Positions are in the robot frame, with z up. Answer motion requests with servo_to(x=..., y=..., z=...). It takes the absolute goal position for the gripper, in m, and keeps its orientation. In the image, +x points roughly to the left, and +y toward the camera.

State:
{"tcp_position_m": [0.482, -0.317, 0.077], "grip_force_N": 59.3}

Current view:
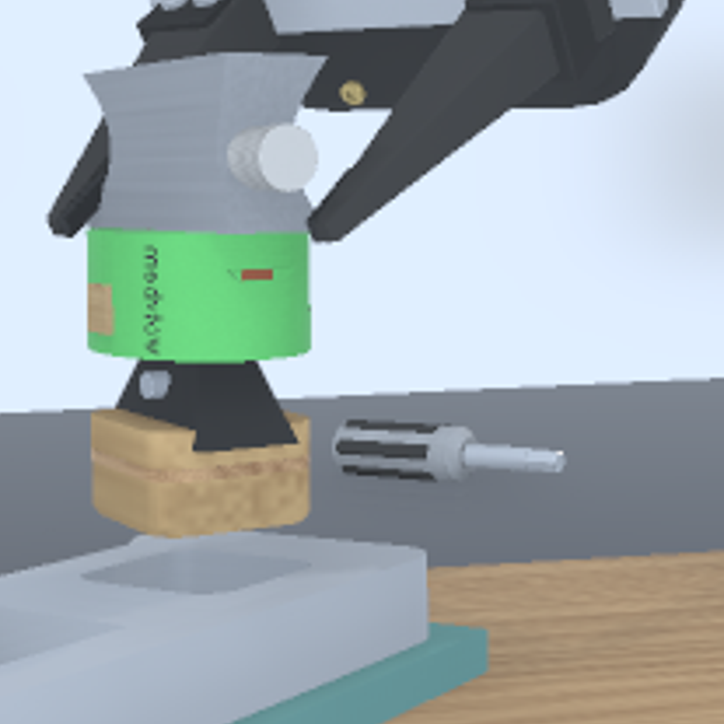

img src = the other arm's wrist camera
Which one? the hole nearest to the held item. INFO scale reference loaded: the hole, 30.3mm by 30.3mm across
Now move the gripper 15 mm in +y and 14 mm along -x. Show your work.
Now at [0.482, -0.317, 0.077]
Move by [-0.014, 0.015, 0.000]
x: 0.482 - 0.014 = 0.468
y: -0.317 + 0.015 = -0.302
z: 0.077 + 0.000 = 0.077
Final answer: servo_to(x=0.468, y=-0.302, z=0.077)
